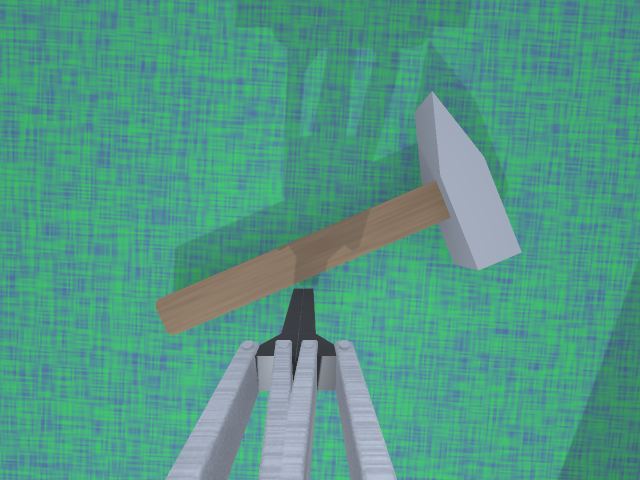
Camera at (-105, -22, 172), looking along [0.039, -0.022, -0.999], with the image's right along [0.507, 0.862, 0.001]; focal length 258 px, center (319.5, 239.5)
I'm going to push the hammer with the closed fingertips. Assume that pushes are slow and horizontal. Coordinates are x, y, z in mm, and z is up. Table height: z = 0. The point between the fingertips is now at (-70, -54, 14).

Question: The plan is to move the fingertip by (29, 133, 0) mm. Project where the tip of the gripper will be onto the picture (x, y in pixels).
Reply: (514, 233)

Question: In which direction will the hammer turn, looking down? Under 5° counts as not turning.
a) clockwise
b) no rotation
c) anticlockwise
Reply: c

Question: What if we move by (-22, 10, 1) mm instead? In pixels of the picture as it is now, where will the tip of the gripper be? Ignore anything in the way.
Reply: (298, 263)
